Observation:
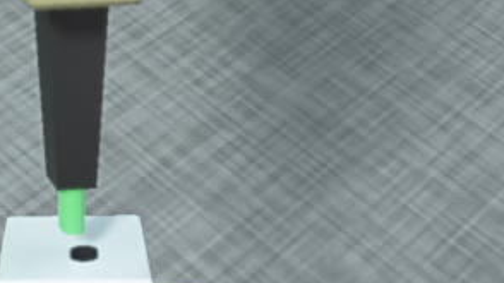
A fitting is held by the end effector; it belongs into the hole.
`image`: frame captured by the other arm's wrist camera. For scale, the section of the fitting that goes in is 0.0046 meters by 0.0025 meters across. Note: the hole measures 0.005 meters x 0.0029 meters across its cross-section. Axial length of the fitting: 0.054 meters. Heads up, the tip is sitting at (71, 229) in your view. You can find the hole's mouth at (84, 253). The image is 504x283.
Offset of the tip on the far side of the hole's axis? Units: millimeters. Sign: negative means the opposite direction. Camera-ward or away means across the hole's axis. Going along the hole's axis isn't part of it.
+0.1
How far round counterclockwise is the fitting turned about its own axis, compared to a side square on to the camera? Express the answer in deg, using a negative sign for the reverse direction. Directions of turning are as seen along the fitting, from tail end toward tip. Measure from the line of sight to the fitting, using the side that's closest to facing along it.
+12
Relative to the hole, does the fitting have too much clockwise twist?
No.
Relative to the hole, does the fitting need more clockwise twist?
Yes.
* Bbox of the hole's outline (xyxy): [71, 245, 97, 261]
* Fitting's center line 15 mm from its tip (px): (70, 93)
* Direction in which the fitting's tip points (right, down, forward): [0.01, 0.95, 0.32]
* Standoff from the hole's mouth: 2.8 mm
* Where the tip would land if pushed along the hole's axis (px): (71, 253)
